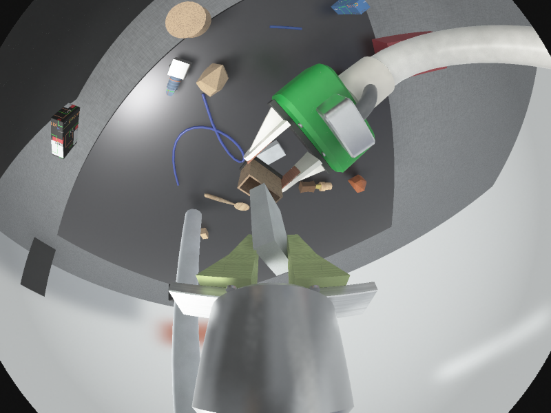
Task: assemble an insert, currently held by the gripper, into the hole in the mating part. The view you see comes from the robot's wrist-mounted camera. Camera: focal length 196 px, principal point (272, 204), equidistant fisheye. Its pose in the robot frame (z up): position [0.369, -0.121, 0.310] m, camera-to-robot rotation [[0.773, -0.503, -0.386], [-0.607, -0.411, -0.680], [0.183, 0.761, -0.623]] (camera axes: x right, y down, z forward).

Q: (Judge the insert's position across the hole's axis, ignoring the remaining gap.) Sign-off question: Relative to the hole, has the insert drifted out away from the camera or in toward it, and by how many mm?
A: Out away from the camera, 4.0 mm

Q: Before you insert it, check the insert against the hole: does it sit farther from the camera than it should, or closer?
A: Farther
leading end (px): (265, 200)
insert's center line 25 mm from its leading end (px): (268, 219)
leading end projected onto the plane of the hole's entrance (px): (265, 196)

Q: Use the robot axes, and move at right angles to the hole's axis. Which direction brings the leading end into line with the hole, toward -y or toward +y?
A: +y
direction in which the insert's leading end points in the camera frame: [-0.12, -0.57, 0.81]

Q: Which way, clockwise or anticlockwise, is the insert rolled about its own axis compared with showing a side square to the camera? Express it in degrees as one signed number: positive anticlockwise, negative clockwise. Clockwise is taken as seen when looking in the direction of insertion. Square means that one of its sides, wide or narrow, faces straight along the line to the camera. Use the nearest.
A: 18

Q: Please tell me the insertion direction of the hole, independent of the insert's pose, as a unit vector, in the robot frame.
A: [0.00, -0.25, -0.97]
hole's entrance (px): (260, 192)

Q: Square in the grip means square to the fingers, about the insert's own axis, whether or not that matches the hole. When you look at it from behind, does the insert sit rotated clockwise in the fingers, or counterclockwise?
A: counterclockwise

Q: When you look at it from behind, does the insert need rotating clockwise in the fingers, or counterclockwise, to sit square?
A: clockwise

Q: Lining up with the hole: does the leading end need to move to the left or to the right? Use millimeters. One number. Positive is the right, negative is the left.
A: -4.9

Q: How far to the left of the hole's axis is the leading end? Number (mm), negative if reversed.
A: -4.9

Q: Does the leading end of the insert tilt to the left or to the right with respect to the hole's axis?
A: left
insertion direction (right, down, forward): [-0.02, -0.63, 0.77]

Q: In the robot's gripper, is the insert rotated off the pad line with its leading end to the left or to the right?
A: left

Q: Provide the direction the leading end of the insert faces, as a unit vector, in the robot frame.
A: [-0.12, -0.24, -0.96]
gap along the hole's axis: 6.1 mm

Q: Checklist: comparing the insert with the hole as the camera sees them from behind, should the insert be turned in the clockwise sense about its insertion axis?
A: No

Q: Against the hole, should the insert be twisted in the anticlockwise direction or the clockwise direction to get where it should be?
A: anticlockwise

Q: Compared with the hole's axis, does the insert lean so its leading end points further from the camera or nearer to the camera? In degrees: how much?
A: 4° further
